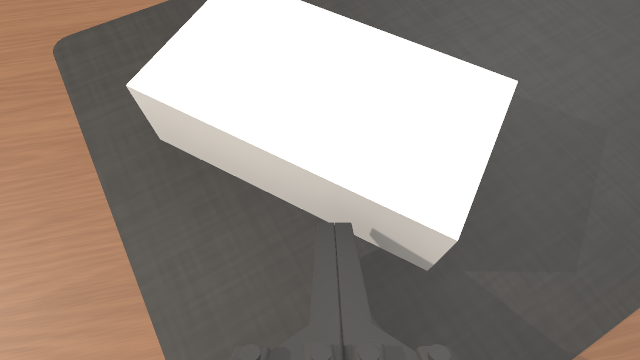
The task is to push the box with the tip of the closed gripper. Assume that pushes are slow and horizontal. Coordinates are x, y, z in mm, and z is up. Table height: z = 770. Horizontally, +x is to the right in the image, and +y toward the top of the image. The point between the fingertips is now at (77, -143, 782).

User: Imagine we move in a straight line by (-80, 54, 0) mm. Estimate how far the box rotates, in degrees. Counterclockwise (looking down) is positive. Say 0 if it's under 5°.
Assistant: 0

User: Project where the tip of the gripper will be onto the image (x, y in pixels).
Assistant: (136, 119)

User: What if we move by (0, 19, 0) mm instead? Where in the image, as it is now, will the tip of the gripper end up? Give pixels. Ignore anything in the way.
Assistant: (332, 199)

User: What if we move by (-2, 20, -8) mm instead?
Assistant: (326, 204)

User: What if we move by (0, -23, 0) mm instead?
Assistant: (334, 316)
